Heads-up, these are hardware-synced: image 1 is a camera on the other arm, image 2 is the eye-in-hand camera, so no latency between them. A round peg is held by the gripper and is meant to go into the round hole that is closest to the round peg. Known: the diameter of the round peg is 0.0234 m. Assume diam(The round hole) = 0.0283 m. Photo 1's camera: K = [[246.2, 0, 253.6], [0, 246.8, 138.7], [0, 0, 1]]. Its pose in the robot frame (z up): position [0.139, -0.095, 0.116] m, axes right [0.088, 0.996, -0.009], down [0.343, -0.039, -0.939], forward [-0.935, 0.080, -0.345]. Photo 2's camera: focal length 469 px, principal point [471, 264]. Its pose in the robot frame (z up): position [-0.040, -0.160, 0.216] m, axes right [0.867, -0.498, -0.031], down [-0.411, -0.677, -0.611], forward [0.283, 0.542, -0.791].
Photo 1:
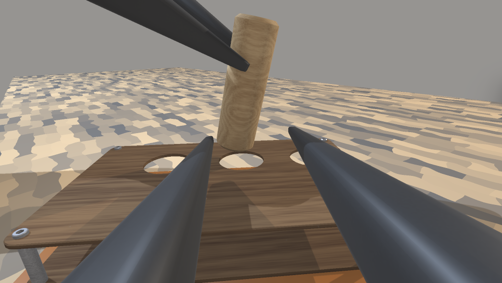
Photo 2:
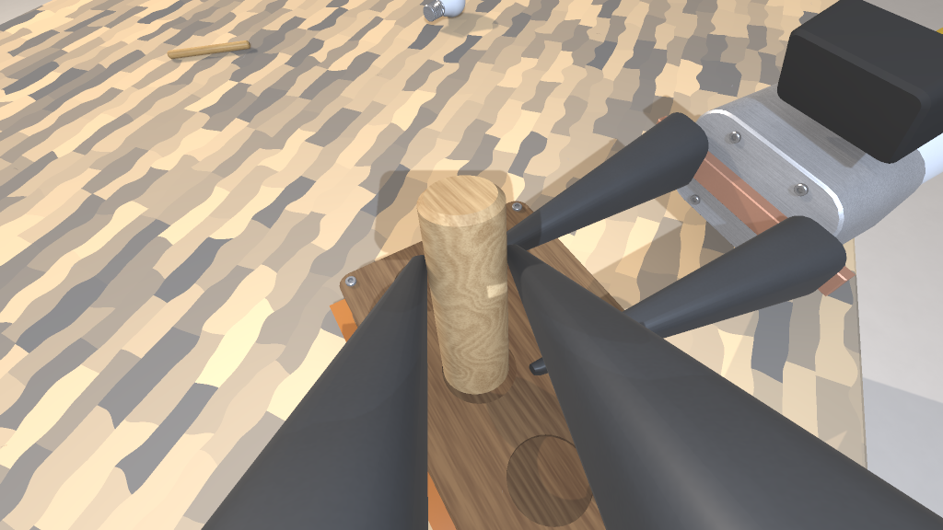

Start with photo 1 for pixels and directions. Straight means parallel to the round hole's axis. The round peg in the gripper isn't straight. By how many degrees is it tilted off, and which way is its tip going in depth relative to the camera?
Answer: 4°, tip away from the camera
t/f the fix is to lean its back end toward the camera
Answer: false
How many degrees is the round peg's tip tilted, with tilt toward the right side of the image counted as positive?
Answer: -11°
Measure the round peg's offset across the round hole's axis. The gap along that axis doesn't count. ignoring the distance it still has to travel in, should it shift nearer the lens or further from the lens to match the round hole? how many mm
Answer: nearer the lens, 3 mm
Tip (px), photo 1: [234, 144]
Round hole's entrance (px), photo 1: [241, 159]
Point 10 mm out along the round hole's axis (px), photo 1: [240, 144]
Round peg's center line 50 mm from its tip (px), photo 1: [249, 63]
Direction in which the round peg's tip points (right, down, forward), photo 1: [-0.20, 0.90, 0.39]
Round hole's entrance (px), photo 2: [479, 367]
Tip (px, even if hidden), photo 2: [476, 369]
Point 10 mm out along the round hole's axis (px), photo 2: [478, 355]
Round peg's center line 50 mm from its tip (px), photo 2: [466, 263]
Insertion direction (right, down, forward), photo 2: [0.03, 0.61, 0.79]
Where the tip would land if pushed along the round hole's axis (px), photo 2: [477, 380]
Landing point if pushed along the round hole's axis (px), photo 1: [235, 157]
